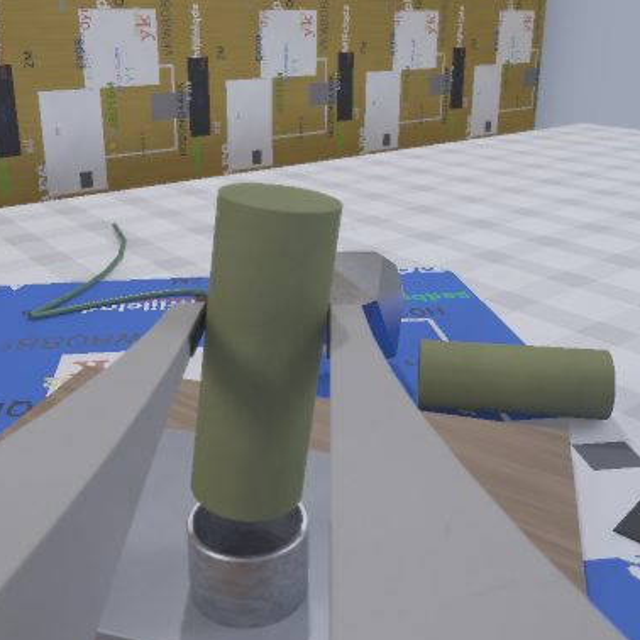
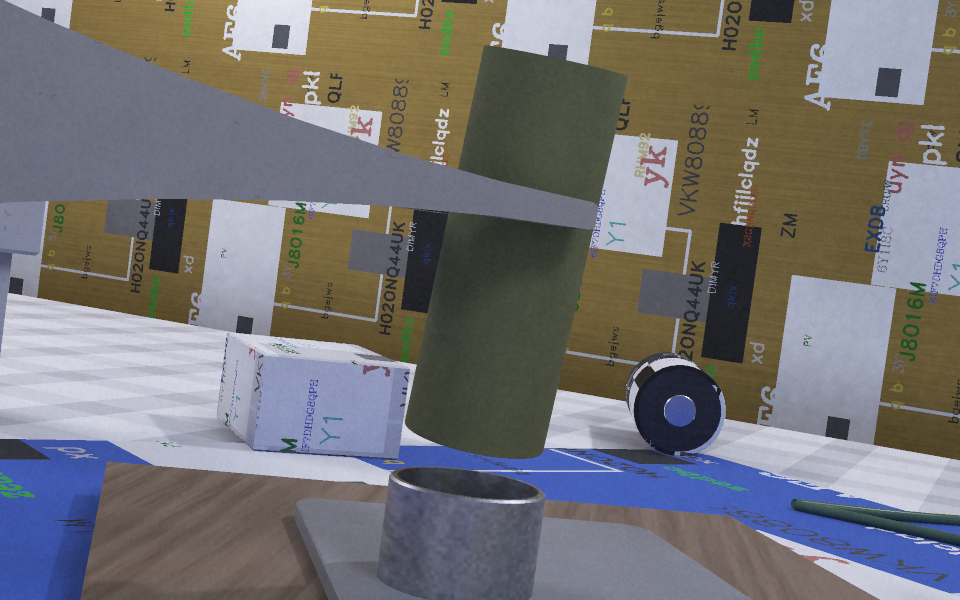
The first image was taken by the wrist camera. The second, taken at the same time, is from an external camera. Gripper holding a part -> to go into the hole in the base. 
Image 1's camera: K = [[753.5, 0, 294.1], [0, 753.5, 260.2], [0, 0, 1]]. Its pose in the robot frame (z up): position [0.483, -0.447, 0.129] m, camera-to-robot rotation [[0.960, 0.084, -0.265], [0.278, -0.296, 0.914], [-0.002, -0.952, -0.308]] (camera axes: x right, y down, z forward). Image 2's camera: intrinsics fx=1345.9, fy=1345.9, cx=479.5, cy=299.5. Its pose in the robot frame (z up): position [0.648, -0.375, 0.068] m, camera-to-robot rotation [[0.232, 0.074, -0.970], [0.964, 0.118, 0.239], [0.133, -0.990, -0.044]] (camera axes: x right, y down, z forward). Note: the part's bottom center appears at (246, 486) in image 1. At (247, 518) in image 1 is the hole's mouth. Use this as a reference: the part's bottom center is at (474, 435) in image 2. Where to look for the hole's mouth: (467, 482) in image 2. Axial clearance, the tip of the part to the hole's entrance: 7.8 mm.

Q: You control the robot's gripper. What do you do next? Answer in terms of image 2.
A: Tilt the part's rear end 5° left and 5° farther from the camera, pivoting on its bottom. Then slide it straight in.
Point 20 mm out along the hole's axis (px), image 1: (245, 434)
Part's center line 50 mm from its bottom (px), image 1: (273, 257)
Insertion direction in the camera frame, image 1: [0.00, 0.95, 0.31]
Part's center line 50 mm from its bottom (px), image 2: (539, 135)
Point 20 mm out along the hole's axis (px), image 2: (484, 362)
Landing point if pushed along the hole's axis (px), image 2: (467, 482)
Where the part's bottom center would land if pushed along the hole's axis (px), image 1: (247, 518)
